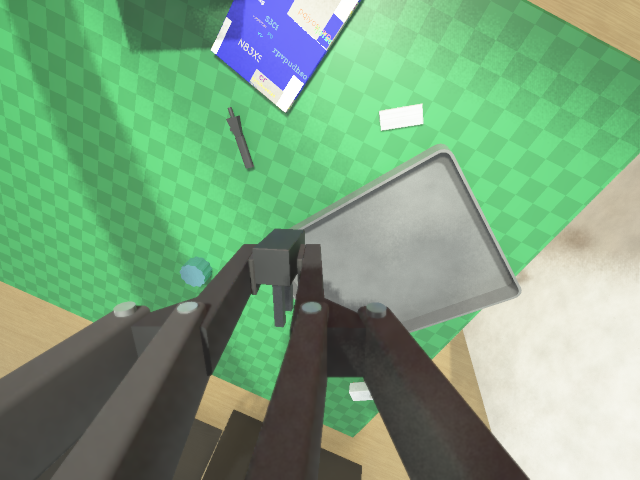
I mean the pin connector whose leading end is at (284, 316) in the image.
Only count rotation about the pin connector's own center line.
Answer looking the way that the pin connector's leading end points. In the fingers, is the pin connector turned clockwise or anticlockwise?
clockwise
